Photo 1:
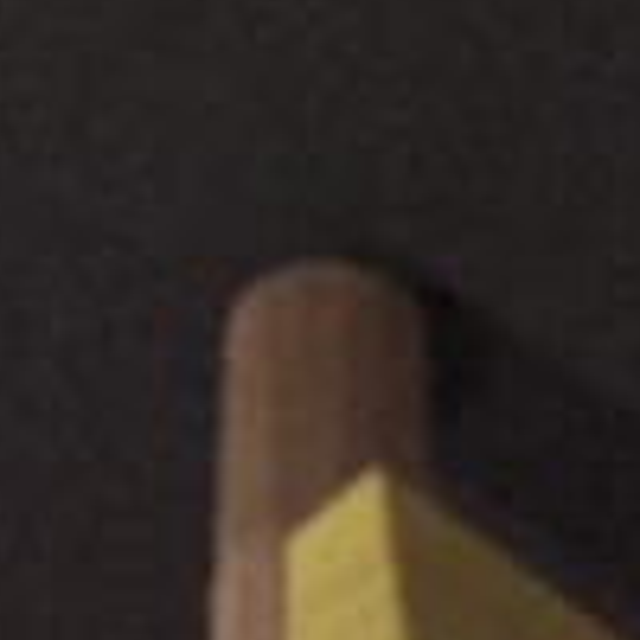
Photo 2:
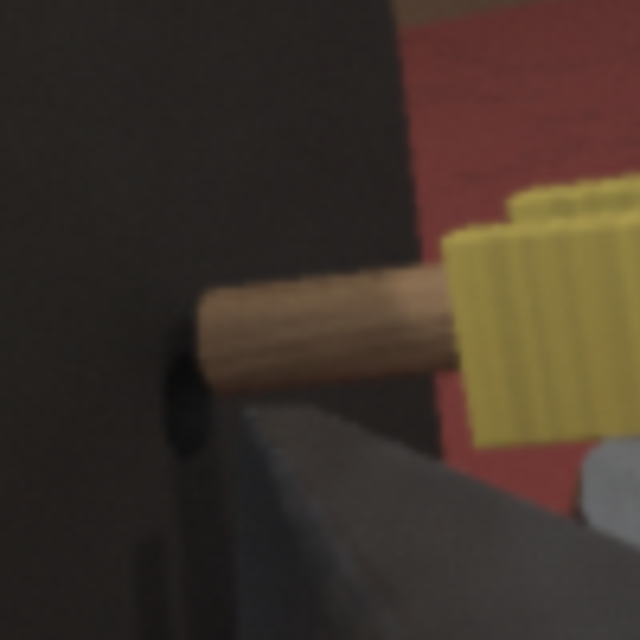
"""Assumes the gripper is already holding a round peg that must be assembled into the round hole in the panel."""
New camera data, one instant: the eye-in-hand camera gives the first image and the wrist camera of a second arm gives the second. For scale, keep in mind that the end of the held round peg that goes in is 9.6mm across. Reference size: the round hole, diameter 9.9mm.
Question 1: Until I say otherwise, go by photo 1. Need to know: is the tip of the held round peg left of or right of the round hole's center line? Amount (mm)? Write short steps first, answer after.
Leading end at [326, 340], round hole at [400, 354]
Gap along the axis ≈ 3.4 mm
Pushed straight in, it lands at [327, 290]
Its miss has a component of 73.3 px left
Scale that way ≈ 20.09 px/mm
Offset = 73.3 / 20.09 = 3.6 mm
Final answer: 3.6 mm left
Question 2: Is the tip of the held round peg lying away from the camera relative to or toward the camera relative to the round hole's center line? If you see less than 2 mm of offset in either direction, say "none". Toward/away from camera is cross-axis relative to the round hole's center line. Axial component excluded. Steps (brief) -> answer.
Photo 1: leading end at [326, 340], round hole at [400, 354]
Photo 2: leading end at [218, 342], round hole at [187, 405]
Let g be the gap along the axis, d the offset away from photo 1's camera, and s the offset to the right in photo 1
s ≈ -3.6 mm
In photo 1 it looks -0.6 mm out along the axis: 0.71 g + 0.7 d + 0.01 s = -0.6
In photo 2 it looks 2.8 mm out along the axis: 0.89 g - 0.26 d + 0.38 s = 2.8
Solving: g = 3.4 mm, d = -4.3 mm
Final answer: toward
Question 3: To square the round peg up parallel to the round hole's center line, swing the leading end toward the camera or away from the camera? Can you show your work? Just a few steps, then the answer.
If it were straight, the round peg would be seen about 45° from end-on
It's seen about 38° from end-on
Its tail end leans 45 - 38 = 7° toward the camera, so its leading end points away from the camera
Final answer: toward
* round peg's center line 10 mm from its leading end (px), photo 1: [325, 479]
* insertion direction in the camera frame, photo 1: [0.04, -0.57, 0.82]
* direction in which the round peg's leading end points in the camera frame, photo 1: [0.02, -0.46, 0.89]
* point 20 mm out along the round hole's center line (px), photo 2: [389, 405]
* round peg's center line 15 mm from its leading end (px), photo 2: [374, 326]
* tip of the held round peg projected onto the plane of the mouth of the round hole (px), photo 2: [184, 343]
